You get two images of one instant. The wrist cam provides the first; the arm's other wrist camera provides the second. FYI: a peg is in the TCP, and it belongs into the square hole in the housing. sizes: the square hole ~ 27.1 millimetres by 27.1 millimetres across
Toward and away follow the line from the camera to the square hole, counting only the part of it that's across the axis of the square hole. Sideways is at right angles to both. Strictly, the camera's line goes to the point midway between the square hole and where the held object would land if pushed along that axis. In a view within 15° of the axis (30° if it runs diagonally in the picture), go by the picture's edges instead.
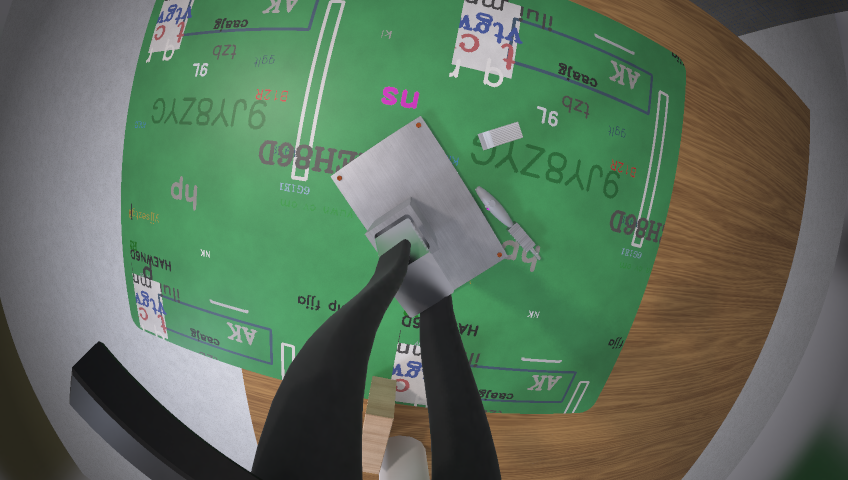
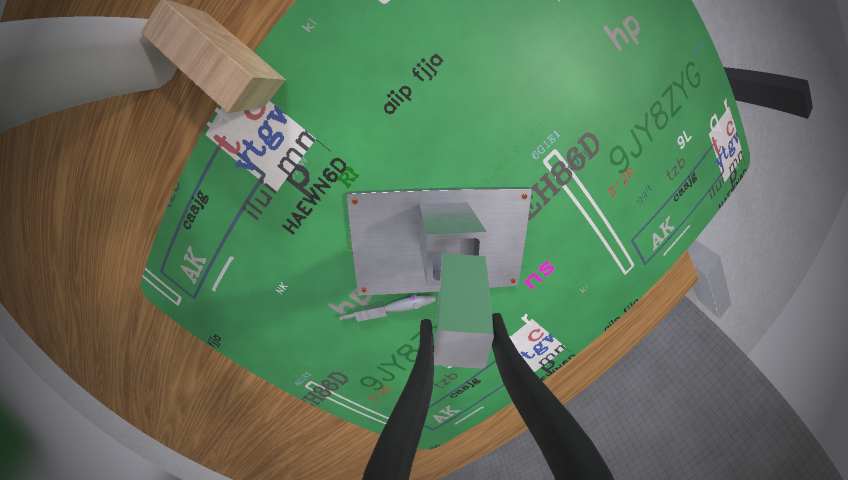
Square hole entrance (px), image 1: (402, 241)
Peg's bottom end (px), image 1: (401, 244)
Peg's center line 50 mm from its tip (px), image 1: (417, 281)
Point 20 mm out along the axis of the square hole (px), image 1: (400, 250)
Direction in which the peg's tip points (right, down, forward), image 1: [-0.21, -0.32, 0.92]
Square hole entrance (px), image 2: (456, 259)
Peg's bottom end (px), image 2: (462, 272)
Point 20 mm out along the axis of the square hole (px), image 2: (462, 278)
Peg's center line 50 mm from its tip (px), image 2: (462, 340)
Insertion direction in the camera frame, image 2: [-0.10, -0.43, 0.90]
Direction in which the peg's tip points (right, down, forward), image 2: [0.09, -0.52, 0.85]
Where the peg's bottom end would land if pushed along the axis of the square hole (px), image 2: (458, 261)
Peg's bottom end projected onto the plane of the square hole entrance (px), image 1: (402, 239)
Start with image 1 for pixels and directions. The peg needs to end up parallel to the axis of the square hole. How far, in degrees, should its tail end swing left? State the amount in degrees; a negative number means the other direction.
11
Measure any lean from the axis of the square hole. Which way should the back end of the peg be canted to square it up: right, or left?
It should be canted left.
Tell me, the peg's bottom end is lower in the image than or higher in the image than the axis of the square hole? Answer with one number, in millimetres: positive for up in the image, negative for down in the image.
1.6
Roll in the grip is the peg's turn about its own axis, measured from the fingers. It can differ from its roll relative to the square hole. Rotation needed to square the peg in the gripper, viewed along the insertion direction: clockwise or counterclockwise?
Counterclockwise
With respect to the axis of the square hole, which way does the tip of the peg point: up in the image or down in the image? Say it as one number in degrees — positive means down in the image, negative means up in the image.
-6
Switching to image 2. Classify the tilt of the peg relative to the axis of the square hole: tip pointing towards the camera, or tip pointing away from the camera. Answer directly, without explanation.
Towards
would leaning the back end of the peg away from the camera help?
no
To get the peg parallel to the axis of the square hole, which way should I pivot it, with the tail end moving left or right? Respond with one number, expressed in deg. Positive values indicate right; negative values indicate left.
12
